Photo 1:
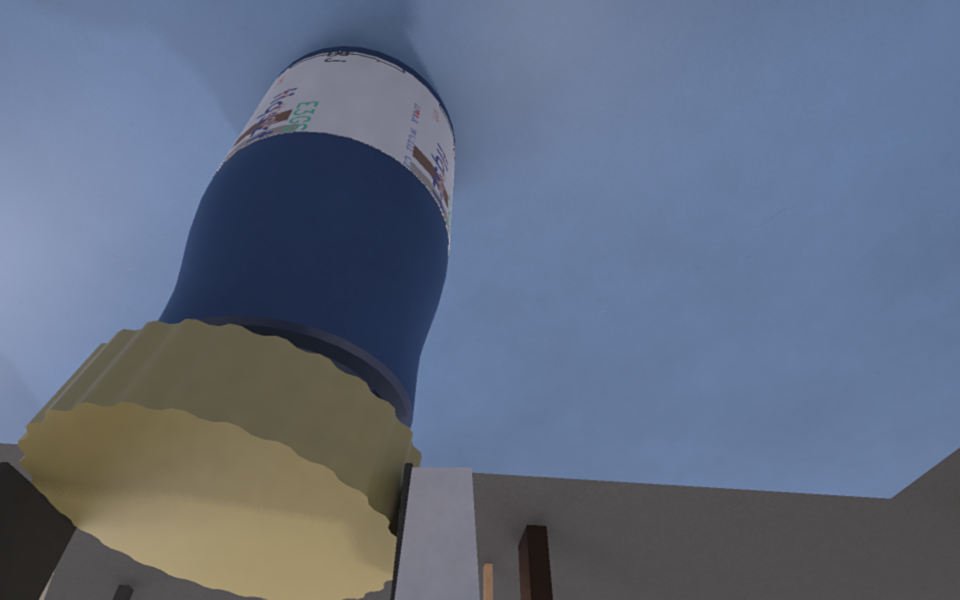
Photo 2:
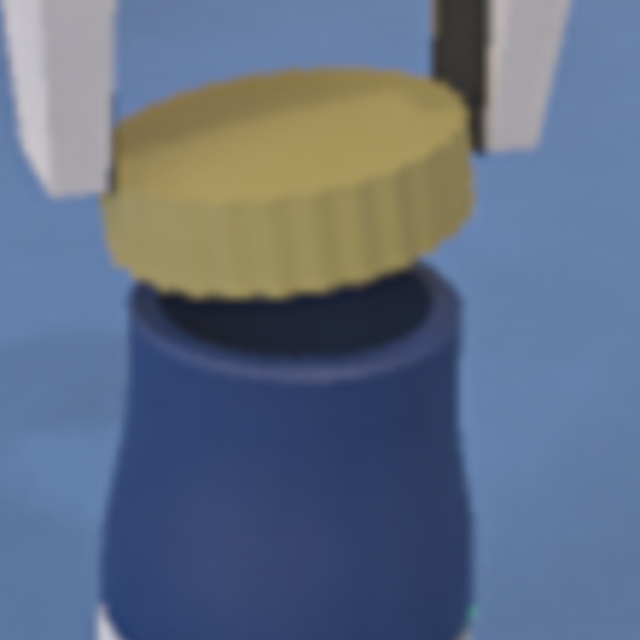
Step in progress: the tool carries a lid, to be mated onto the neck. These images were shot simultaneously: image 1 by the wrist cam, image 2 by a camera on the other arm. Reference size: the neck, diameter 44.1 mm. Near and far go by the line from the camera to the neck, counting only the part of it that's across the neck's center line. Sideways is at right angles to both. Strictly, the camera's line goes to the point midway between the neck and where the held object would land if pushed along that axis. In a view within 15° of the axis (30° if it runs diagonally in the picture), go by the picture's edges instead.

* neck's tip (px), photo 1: [277, 413]
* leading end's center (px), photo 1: [258, 442]
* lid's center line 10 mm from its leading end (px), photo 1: [226, 506]
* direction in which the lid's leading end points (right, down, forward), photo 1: [0.13, -0.65, 0.75]
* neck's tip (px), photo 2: [295, 296]
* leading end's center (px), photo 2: [290, 217]
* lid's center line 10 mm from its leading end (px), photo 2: [281, 146]
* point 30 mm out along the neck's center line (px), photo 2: [299, 77]
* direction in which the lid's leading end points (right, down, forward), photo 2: [0.18, 0.90, 0.39]
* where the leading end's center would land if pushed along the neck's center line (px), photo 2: [289, 278]
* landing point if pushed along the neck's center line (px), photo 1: [274, 393]
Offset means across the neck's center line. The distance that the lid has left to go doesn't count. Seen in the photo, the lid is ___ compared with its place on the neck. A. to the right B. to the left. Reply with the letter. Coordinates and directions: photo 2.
B
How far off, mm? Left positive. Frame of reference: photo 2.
0.8 mm
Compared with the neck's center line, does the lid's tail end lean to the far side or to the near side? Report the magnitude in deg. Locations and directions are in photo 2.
far side, 0.6 degrees
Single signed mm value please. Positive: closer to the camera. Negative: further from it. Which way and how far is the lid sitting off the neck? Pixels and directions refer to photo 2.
-5.5
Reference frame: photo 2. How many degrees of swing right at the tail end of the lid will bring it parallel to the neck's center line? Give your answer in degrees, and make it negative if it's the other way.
8.2
